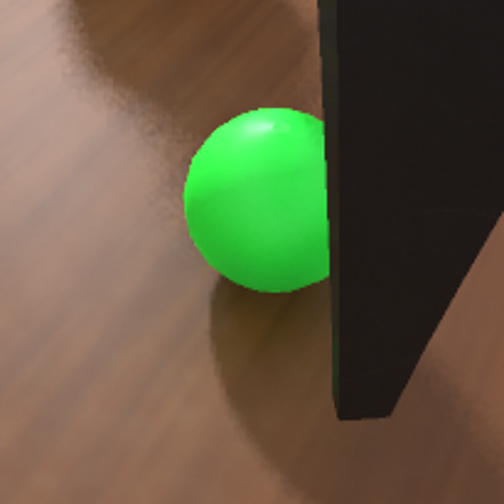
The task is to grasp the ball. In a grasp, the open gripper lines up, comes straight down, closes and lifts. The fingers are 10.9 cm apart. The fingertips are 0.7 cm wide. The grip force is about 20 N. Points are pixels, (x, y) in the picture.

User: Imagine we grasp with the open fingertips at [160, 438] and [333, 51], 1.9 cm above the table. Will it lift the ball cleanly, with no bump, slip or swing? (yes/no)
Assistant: yes
